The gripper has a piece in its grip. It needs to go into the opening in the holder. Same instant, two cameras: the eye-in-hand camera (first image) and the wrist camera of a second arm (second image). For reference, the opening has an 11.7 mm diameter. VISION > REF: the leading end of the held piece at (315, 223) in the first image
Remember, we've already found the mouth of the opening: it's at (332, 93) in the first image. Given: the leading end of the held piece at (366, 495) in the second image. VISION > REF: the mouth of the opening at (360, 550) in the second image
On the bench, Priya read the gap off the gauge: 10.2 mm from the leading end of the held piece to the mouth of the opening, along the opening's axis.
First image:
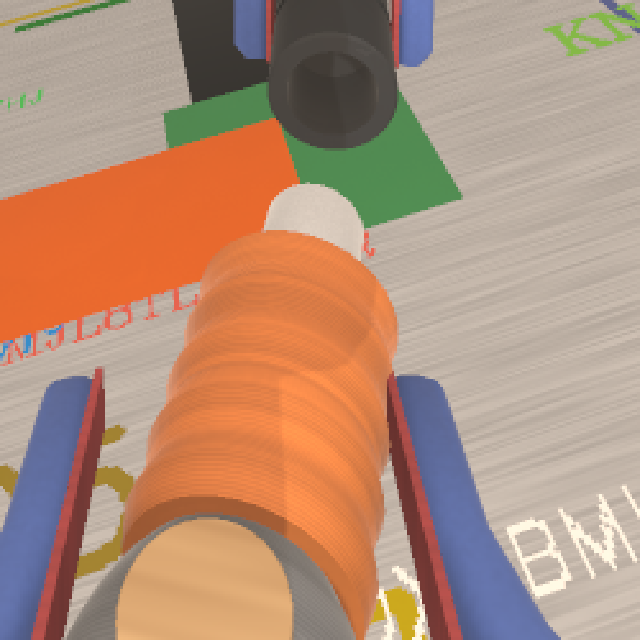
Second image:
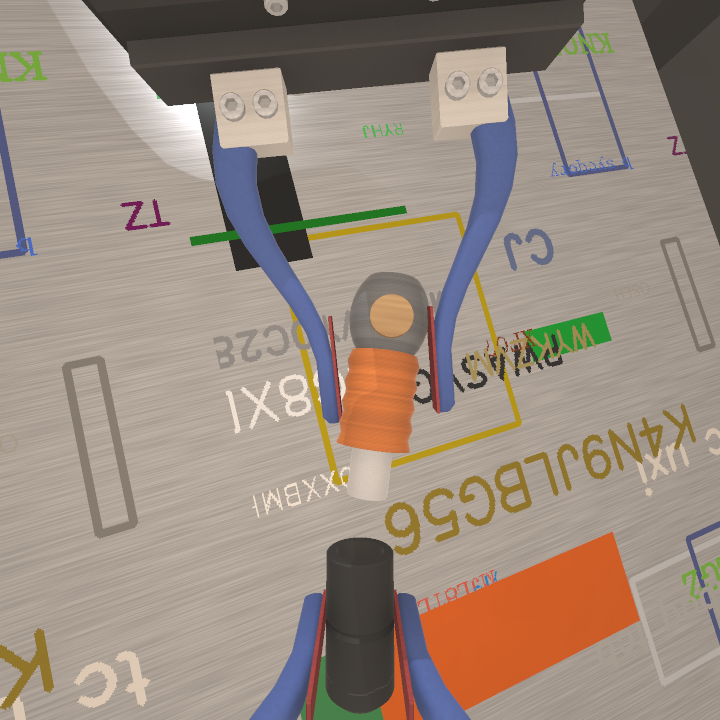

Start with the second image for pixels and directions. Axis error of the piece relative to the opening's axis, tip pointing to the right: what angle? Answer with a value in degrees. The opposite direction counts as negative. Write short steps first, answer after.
Tip at (366, 495)
50 mm back along its center line: (388, 321)
If it were straight, that would be at (366, 318)
The difference has a component of 22.6 px to the right
At about 3.41 px/mm, that's 22.6 / 3.41 = 6.6 mm
Its tail end leans asin(6.6 / 50) = 8° that way, so its tip points to the left
Final answer: -8
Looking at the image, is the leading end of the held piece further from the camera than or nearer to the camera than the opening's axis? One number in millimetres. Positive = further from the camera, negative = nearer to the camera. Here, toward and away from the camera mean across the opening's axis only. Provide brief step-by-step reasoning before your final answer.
The second image: tip at (366, 495), opening at (360, 550)
The first image: tip at (315, 223), opening at (332, 93)
Let g be the gap along the axis, d the offset away from the second image's camera, and s the offset to the right in the second image
s ≈ 1.8 mm
In the second image it looks 13.5 mm out along the axis: 0.92 g + 0.39 d = 13.5
In the first image it looks 14.4 mm out along the axis: 0.53 g + 0.85 d - 0.02 s = 14.4
Solving: g = 10.2 mm, d = 10.6 mm
Final answer: +10.6
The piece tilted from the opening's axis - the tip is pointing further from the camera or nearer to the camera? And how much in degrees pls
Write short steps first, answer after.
If it were straight, the piece would be seen about 75° from end-on
It's seen about 77° from end-on
Its tail end leans 77 - 75 = 2° further from the camera, so its tip points nearer to the camera
Final answer: 2° nearer
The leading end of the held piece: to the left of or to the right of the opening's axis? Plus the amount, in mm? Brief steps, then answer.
Tip at (366, 495), opening at (360, 550)
Gap along the axis ≈ 10.2 mm
Pushed straight in, it lands at (366, 533)
Its miss has a component of 6.8 px to the right
Scale that way ≈ 3.82 px/mm
Offset = 6.8 / 3.82 = 1.8 mm
Final answer: 1.8 mm right
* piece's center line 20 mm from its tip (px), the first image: (285, 371)
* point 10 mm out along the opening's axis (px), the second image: (360, 508)
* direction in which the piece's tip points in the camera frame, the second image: [-0.13, 0.98, -0.12]
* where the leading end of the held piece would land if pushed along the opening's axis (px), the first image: (316, 167)
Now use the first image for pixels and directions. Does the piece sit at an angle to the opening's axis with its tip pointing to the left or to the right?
right
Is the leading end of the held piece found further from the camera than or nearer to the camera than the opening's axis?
further
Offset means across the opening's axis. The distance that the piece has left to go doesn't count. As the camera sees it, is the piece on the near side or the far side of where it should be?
the far side
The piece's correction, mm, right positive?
1.9 mm
